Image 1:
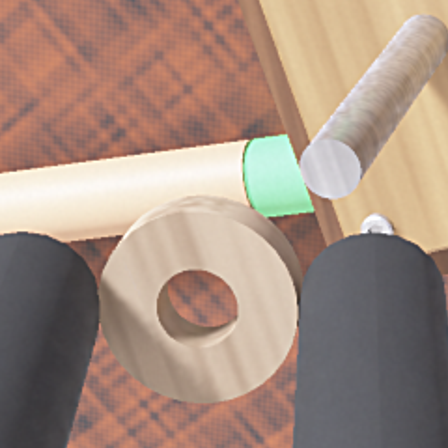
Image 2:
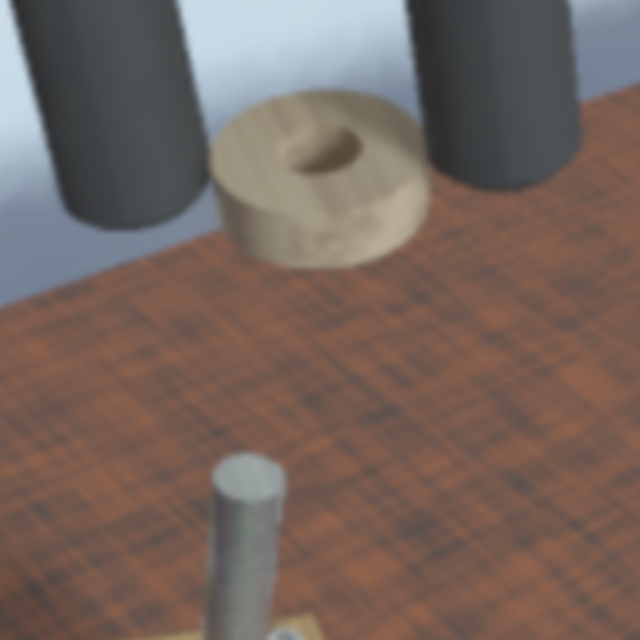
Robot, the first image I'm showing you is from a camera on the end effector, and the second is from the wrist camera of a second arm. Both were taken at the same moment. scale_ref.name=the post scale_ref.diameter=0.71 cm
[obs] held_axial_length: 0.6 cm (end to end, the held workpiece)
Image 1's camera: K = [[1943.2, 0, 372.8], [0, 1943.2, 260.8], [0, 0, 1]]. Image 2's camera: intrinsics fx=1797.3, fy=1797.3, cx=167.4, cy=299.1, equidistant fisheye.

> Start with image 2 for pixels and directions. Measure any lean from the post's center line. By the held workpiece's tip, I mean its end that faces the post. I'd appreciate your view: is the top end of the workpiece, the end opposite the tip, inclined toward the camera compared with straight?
Yes

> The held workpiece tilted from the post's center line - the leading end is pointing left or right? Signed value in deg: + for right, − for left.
8

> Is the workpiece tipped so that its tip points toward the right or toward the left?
Its tip points toward the right.

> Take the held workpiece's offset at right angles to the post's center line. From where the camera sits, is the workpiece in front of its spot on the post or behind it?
behind

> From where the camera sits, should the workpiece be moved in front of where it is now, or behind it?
in front

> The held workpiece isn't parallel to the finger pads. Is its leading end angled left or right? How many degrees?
5 deg left

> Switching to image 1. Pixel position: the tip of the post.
[330, 169]

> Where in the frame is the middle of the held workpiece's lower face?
[207, 288]

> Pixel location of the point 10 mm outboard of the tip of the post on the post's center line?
[307, 200]

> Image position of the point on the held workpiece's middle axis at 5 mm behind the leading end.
[199, 305]

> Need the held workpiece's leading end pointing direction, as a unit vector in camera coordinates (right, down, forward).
[0.08, -0.30, 0.95]

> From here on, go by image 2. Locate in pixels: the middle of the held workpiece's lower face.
[322, 204]

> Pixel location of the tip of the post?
[249, 477]

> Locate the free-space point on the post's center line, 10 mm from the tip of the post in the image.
[256, 399]

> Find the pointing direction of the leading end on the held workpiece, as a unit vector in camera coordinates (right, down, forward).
[0.12, 0.76, 0.64]

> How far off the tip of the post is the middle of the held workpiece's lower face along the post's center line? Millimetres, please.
31.7 mm

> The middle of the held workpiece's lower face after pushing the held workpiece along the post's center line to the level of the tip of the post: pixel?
[294, 471]

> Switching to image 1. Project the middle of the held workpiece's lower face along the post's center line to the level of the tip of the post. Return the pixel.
[291, 179]

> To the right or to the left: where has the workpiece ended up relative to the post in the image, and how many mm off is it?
To the left, 4.4 mm

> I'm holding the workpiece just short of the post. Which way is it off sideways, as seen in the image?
Left.
